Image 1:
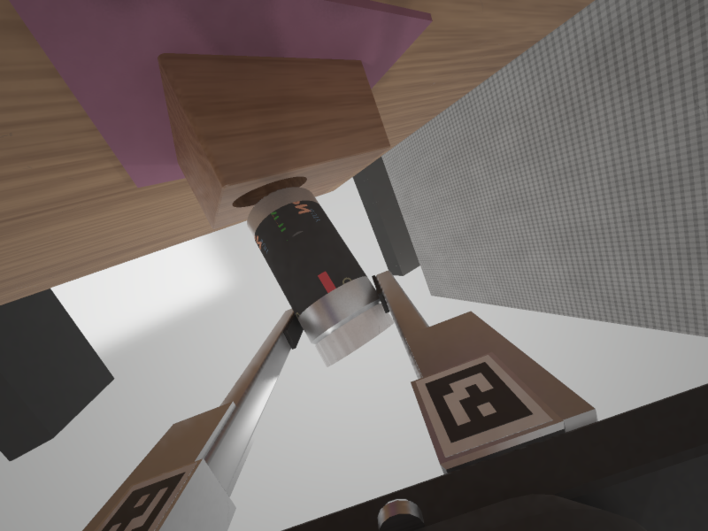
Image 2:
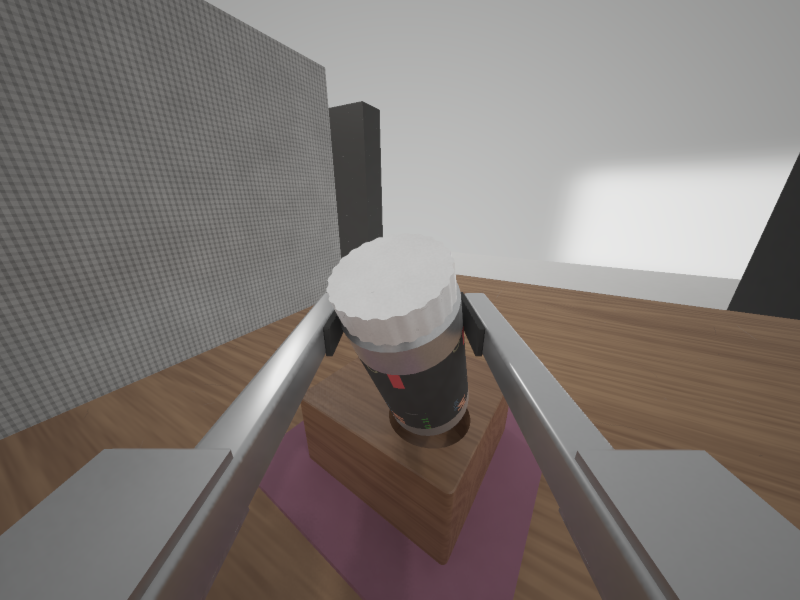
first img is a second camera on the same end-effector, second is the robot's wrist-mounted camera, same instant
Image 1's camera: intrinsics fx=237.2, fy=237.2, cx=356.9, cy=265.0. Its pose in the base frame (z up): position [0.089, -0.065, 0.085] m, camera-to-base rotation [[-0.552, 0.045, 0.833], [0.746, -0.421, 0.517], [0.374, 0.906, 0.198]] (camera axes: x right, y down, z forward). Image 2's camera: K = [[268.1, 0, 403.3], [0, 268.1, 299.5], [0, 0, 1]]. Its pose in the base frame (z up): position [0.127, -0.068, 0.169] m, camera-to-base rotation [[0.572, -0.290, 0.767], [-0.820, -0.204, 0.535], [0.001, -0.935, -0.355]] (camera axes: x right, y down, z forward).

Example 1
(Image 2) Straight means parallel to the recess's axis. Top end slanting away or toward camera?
toward
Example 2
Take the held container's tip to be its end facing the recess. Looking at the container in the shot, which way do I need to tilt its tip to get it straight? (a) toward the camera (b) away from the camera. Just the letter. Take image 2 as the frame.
a
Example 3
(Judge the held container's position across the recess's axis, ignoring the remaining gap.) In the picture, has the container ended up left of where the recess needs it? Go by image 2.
Yes
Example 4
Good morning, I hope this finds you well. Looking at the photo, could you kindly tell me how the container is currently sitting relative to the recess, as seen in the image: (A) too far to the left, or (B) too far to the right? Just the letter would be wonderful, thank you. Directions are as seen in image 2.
A
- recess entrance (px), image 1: [271, 192]
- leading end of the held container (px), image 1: [281, 211]
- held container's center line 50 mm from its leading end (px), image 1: [322, 279]
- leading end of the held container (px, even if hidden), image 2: [428, 395]
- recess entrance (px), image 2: [429, 413]
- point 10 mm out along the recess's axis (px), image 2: [429, 399]
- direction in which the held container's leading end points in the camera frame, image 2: [0.20, 0.69, 0.70]
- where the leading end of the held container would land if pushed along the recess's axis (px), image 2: [427, 412]
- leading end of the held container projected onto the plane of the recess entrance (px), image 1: [273, 192]
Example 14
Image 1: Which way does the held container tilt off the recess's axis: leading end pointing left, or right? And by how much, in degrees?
left, 5°
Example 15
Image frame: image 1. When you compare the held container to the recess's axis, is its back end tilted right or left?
right
